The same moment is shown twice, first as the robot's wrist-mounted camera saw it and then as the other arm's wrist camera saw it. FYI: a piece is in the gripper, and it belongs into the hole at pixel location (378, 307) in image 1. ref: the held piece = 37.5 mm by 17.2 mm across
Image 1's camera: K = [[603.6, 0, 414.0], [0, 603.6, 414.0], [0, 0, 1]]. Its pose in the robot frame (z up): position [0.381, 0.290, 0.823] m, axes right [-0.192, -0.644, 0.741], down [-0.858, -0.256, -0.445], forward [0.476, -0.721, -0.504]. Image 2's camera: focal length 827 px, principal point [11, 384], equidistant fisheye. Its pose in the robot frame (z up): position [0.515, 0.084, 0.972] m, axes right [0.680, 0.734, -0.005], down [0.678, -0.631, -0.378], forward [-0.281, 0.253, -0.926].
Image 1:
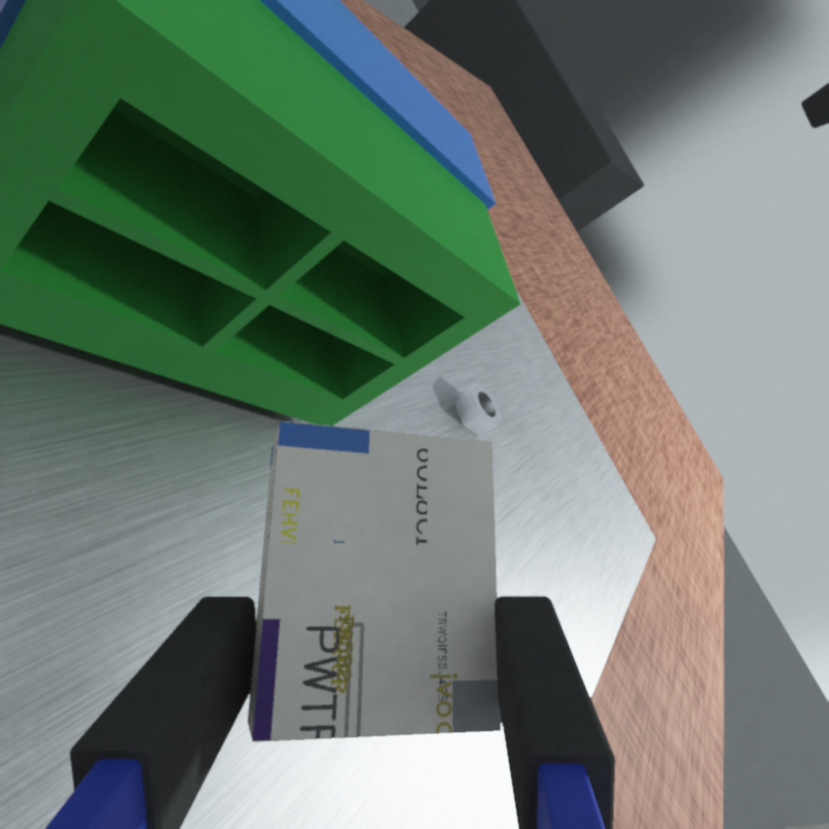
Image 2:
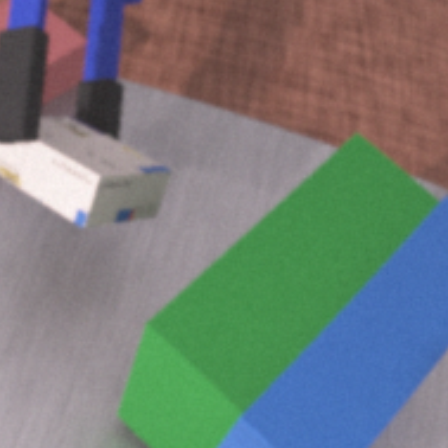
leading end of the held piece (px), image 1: [379, 444]
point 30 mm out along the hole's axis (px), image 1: [402, 421]
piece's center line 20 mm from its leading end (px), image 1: [376, 555]
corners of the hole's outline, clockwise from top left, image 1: [278, 296], [343, 240], [465, 317], [404, 358]
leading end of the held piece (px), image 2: [130, 198]
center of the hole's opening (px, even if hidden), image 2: [199, 298]
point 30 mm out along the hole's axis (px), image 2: [127, 234]
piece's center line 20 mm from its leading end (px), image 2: [85, 171]
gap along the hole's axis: 38 mm
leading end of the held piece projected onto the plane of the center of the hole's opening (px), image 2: [221, 277]
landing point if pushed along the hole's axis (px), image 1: [350, 286]

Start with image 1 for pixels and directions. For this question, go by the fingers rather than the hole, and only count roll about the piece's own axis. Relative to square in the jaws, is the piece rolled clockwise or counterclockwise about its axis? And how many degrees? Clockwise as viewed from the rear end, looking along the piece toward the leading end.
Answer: 20 degrees clockwise

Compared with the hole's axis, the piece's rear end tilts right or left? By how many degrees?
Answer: 12 degrees left

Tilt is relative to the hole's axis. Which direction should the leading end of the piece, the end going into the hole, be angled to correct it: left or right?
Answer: left

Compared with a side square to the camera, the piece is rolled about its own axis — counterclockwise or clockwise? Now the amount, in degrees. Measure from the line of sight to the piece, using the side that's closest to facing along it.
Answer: 13 degrees clockwise

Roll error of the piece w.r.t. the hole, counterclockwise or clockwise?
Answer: counterclockwise

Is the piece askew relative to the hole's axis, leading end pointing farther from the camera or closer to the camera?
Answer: closer

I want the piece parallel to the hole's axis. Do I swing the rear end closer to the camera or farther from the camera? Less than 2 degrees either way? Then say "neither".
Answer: closer

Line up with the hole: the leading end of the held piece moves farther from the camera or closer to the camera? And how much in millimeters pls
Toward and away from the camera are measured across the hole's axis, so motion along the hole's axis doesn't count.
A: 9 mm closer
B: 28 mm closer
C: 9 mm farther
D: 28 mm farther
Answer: C

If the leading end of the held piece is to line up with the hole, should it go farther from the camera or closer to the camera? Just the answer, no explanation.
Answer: farther

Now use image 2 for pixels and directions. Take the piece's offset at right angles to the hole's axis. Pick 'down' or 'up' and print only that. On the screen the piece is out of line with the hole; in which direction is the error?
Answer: up
